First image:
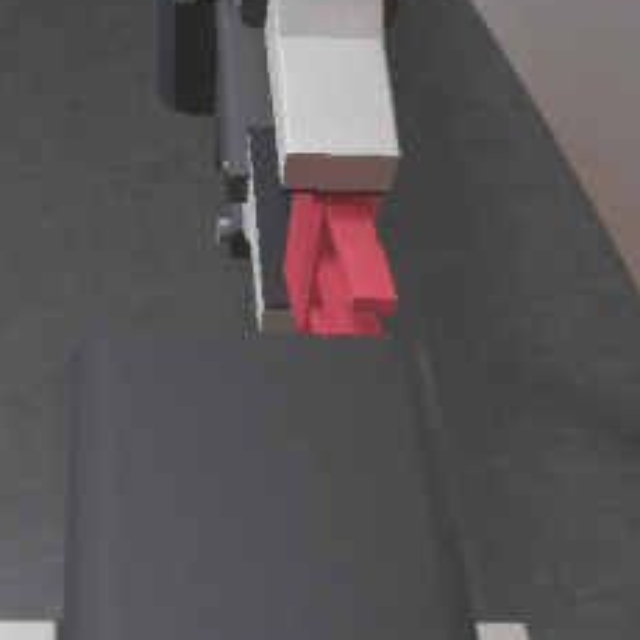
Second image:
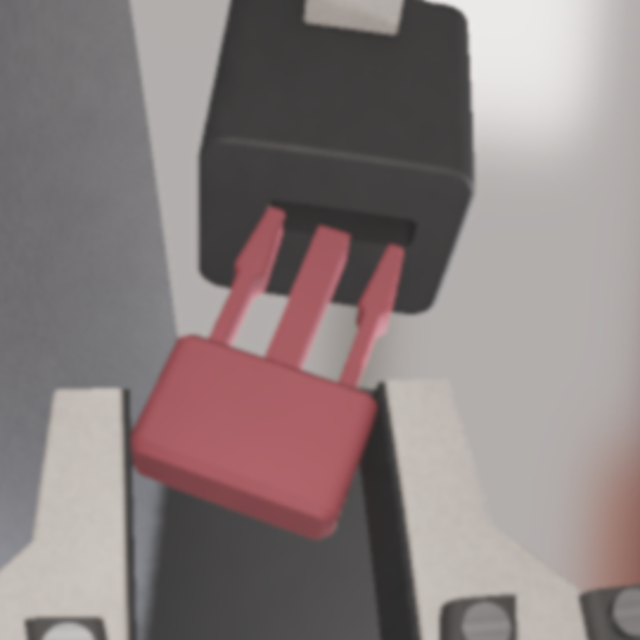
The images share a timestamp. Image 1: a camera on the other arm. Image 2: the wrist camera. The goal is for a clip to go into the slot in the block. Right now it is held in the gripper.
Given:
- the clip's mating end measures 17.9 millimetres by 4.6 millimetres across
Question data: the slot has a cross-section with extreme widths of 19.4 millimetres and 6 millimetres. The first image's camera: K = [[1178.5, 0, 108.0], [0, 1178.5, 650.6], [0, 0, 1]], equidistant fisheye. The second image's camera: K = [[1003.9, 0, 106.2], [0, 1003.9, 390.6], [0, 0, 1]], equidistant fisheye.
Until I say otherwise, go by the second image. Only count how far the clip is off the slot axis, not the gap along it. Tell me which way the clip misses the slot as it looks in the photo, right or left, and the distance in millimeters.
Left, 0.7 millimeters
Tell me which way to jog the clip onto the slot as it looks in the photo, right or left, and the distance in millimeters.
Right, 0.7 millimeters
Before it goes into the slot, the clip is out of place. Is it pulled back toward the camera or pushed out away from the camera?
Pulled back
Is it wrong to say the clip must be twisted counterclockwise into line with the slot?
Yes
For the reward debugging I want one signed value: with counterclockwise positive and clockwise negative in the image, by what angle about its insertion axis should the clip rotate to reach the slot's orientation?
-2°
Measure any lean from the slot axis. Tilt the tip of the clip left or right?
Left
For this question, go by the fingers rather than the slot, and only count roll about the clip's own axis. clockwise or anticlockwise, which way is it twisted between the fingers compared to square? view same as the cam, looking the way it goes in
anticlockwise
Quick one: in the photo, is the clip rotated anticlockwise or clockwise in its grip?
It's rotated anticlockwise in its grip.
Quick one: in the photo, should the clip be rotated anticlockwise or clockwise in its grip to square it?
It should be rotated clockwise in its grip.
